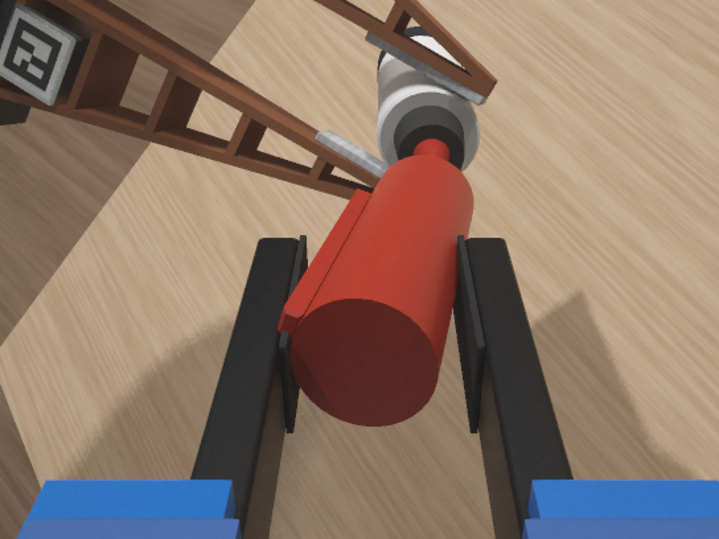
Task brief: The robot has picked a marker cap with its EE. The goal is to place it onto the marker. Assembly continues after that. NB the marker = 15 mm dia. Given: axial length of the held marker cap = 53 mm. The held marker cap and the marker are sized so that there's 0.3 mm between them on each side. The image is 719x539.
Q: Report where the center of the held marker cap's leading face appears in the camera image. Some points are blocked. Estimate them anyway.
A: (424, 201)
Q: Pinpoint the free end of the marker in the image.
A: (433, 168)
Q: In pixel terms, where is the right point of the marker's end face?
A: (444, 167)
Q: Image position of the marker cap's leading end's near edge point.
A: (419, 154)
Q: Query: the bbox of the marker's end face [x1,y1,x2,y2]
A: [421, 158, 444, 178]
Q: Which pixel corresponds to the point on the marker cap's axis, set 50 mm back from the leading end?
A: (367, 352)
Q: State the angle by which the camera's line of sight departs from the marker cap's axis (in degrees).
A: 23°
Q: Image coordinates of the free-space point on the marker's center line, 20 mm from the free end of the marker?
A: (439, 216)
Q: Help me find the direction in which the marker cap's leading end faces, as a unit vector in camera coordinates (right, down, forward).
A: [0.19, -0.41, 0.89]
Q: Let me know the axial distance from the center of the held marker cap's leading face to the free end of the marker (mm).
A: 14.4 mm
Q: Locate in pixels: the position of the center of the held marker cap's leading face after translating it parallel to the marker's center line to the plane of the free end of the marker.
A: (420, 168)
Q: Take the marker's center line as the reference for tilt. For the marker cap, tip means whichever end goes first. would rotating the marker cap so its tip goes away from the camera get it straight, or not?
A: no
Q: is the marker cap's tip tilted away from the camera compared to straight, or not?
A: yes
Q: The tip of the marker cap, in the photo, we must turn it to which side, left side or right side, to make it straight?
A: left
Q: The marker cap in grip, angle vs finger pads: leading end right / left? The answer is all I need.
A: right
